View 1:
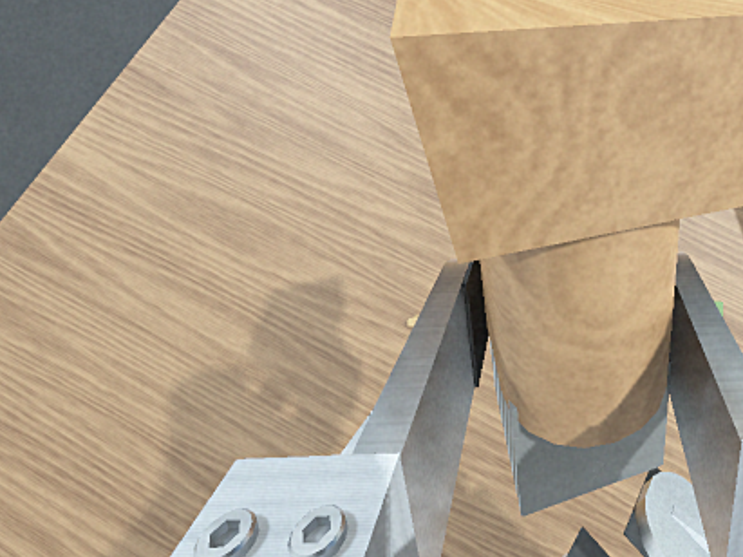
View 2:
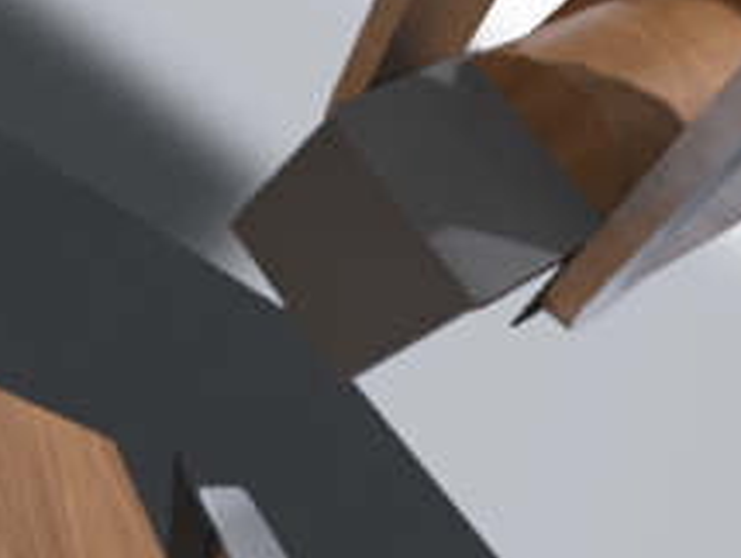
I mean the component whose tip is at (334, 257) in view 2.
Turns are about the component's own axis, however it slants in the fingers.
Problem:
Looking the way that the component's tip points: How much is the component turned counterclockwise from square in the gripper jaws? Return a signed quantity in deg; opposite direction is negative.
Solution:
17
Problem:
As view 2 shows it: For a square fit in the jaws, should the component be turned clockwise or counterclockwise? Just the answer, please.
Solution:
counterclockwise
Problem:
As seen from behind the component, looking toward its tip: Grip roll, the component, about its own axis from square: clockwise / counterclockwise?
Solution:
counterclockwise
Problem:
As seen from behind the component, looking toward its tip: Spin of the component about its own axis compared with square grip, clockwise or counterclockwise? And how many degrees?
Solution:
counterclockwise, 17°
